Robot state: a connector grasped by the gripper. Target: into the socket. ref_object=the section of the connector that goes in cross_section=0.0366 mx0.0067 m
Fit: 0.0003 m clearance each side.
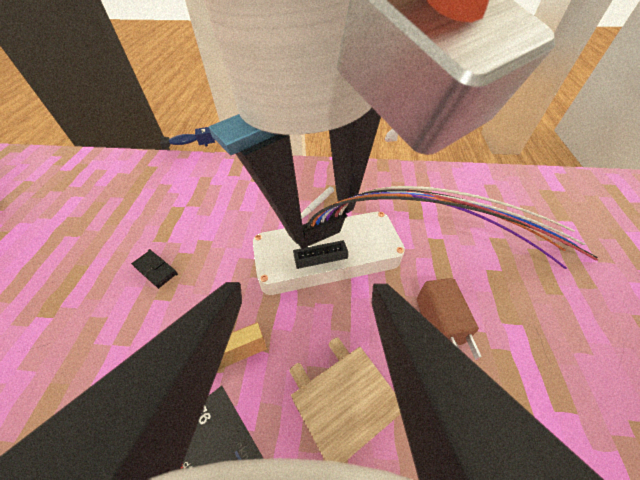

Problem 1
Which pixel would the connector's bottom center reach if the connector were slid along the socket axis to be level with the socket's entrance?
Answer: (319, 252)
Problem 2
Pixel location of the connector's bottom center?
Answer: (319, 237)
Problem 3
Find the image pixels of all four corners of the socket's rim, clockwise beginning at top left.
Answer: (297, 252), (341, 243), (344, 250), (298, 259)
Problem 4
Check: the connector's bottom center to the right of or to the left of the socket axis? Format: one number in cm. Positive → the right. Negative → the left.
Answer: -0.1
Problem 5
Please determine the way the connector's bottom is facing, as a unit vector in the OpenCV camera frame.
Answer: [-0.19, 0.63, 0.75]
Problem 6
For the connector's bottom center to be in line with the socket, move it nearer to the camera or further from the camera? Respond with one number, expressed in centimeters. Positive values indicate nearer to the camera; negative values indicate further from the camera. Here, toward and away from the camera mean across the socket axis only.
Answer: -0.1
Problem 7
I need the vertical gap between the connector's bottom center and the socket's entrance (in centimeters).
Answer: 1.8 cm
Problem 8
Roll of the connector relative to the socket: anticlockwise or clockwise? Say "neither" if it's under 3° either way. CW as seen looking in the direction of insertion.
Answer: Anticlockwise
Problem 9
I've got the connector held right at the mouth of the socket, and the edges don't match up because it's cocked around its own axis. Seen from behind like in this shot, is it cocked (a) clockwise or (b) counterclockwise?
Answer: b
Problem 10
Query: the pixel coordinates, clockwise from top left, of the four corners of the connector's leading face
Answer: (296, 243), (335, 226), (340, 232), (301, 249)
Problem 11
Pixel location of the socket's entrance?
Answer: (320, 251)
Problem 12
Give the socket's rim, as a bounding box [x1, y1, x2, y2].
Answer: [297, 243, 344, 259]
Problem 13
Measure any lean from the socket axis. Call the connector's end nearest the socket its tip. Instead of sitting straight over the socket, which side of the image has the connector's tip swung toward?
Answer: Left
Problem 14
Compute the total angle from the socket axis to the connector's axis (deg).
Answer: 12°
